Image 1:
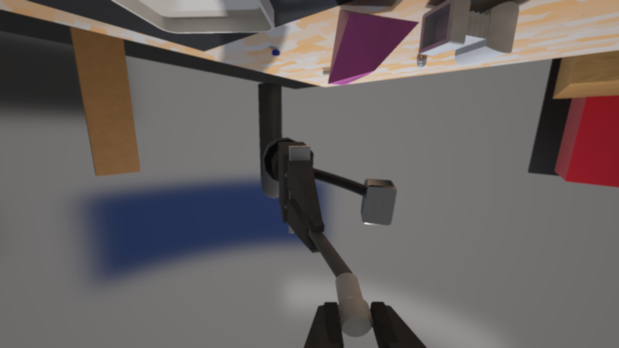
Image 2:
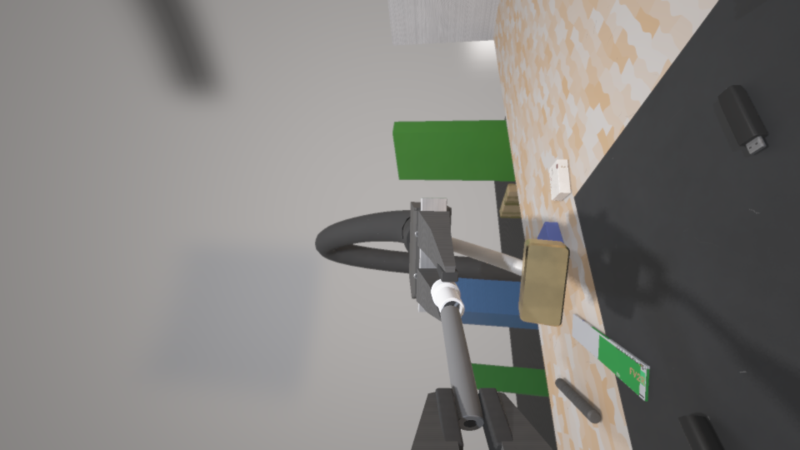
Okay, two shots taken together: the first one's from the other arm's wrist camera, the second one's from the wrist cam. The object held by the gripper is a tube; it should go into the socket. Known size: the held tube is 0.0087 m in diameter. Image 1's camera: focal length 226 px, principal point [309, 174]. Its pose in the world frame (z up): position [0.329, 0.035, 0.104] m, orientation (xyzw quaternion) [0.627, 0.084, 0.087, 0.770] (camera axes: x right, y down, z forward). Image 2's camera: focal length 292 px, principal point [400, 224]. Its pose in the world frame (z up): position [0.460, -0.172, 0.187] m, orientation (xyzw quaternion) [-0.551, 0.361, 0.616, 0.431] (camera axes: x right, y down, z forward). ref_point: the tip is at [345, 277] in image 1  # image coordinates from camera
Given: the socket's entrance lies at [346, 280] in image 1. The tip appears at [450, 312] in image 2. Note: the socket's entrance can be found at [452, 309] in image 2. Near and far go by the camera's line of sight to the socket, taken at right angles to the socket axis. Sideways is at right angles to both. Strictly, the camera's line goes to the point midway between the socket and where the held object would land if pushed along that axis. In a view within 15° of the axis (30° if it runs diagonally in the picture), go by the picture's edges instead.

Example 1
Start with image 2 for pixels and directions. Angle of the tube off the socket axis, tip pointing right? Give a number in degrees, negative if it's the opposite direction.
+8
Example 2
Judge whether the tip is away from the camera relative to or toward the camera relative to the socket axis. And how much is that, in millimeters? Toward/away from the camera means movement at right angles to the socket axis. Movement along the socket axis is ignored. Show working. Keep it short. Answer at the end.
Image 2: tip at [450, 312], socket at [452, 309]
Image 1: tip at [345, 277], socket at [346, 280]
Let g be the gap along the axis, d the offset away from image 2's camera, and s the offset to the right in image 2
s ≈ -1.5 mm
In image 2 it looks 0.7 mm out along the axis: 0.46 g + 0.89 d + 0.01 s = 0.7
In image 1 it looks 1.6 mm out along the axis: 0.72 g + 0.42 d + 0.56 s = 1.6
Solving: g = 4.2 mm, d = -1.4 mm
Answer: 1.4 mm toward
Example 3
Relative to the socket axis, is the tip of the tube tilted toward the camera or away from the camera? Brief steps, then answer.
If it were straight, the tube would be seen about 28° from end-on
It's seen about 46° from end-on
Its rear end leans 46 - 28 = 18° away from the camera, so its tip points toward the camera
Answer: toward
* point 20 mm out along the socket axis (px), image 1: [340, 254]
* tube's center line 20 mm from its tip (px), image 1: [329, 254]
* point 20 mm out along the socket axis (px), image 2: [461, 332]
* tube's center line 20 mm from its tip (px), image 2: [457, 350]
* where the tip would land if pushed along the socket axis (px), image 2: [448, 308]
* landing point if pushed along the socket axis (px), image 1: [347, 283]
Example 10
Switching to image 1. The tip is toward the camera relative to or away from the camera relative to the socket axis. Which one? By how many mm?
1.9 mm away
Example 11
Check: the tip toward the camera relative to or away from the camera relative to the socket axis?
away
